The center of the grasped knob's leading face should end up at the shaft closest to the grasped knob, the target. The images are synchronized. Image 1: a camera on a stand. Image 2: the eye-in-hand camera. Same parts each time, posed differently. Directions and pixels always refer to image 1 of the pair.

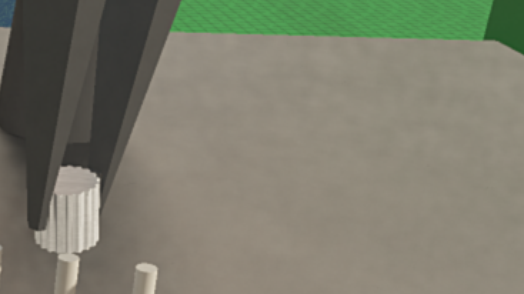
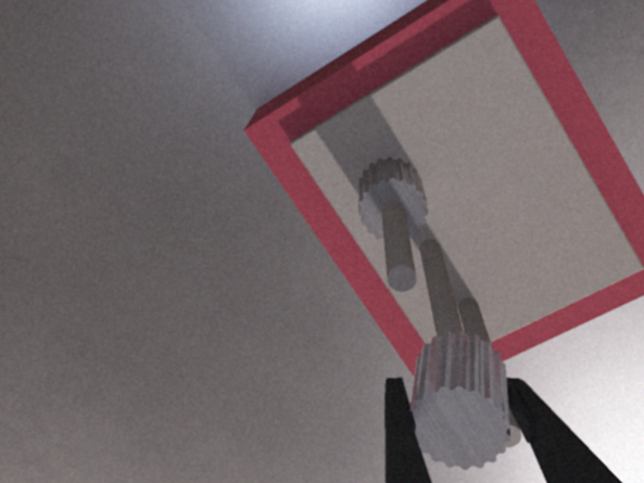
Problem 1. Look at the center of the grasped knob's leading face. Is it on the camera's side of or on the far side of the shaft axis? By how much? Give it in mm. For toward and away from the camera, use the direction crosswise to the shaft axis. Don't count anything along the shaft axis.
1.0 mm to the far side
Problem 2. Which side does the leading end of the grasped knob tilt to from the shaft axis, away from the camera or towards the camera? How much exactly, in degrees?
8° away
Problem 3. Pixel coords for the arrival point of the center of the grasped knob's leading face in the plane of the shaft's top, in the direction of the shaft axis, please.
[64, 255]

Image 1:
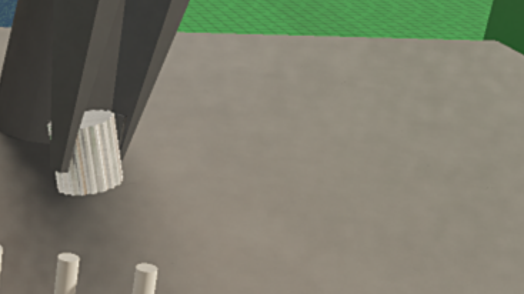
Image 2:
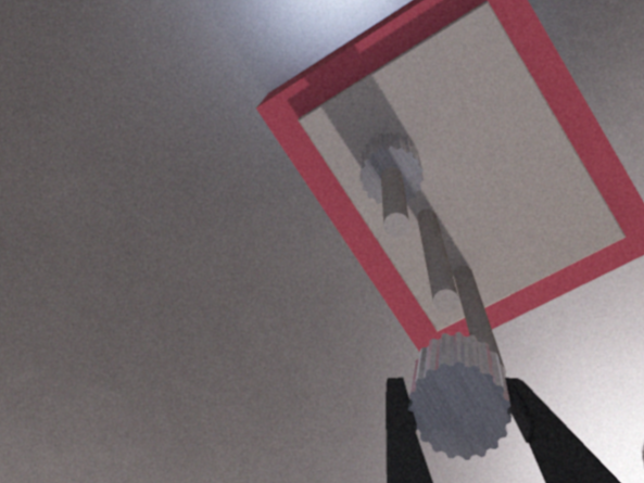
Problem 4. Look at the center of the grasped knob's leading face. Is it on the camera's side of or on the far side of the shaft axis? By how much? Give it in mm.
2.7 mm to the camera's side
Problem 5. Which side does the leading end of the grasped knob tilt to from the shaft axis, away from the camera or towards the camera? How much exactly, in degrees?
2° towards
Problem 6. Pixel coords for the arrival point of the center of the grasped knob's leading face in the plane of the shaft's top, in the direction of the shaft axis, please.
[81, 262]

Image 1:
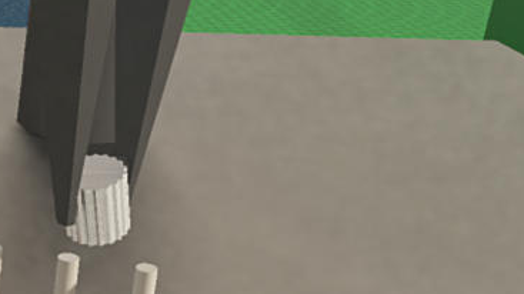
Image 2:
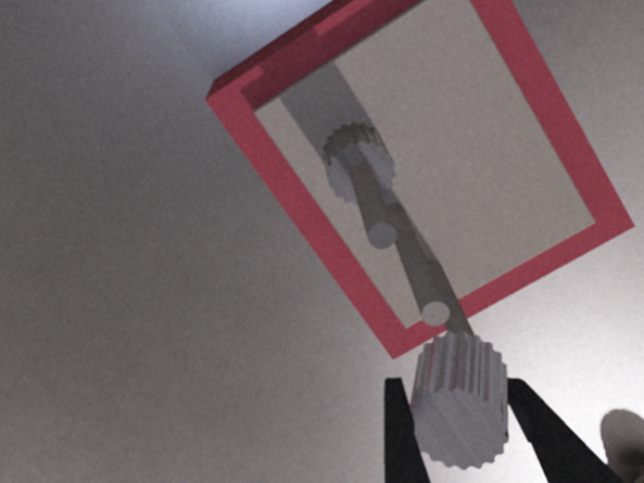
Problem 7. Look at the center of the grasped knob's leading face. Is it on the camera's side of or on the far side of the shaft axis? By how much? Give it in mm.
1.2 mm to the camera's side
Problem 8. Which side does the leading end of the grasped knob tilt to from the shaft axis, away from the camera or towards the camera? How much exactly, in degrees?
14° away
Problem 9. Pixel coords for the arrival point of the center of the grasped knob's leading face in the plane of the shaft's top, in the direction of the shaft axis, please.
[93, 261]

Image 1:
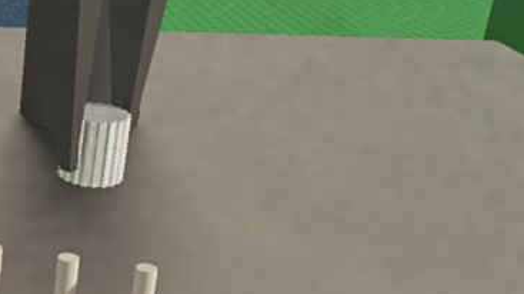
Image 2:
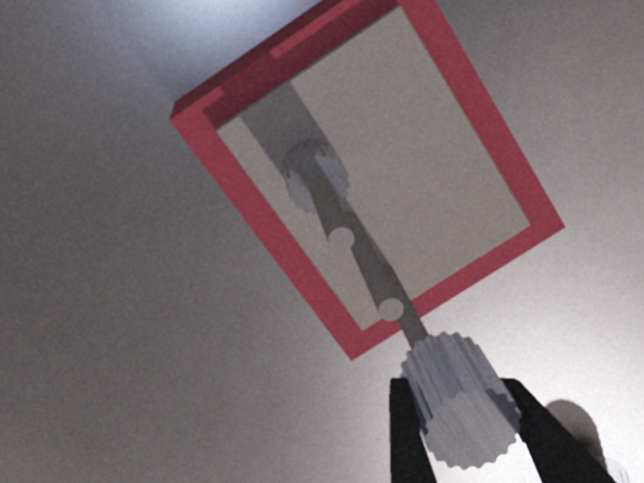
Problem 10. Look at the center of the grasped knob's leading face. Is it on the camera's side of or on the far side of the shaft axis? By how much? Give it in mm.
3.7 mm to the far side
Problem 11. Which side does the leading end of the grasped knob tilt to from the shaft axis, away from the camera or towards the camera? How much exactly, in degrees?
1° away
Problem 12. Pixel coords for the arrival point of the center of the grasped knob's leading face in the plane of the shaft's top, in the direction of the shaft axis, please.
[81, 253]

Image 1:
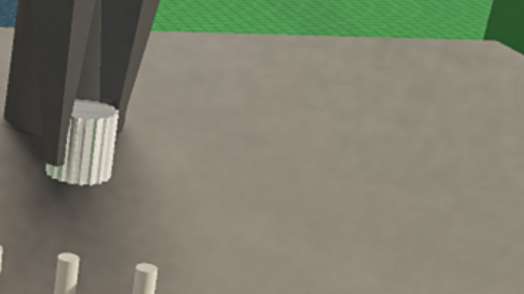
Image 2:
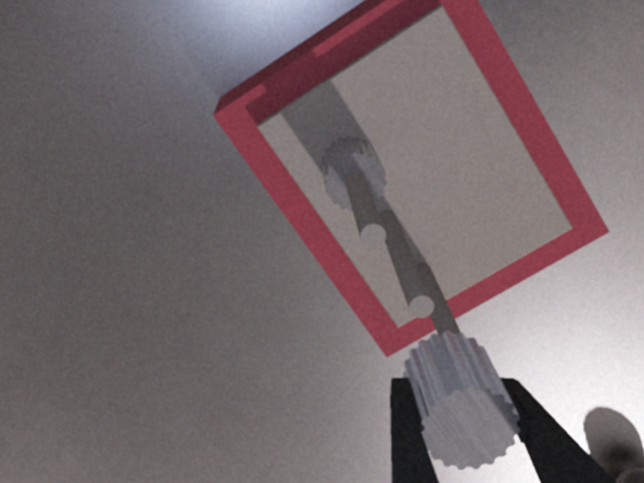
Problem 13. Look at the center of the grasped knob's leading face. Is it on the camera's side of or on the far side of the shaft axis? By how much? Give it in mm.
0.0 mm
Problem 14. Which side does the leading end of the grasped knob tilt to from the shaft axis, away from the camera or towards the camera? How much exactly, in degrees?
0°
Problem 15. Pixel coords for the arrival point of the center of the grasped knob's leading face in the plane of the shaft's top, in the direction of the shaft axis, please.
[68, 257]
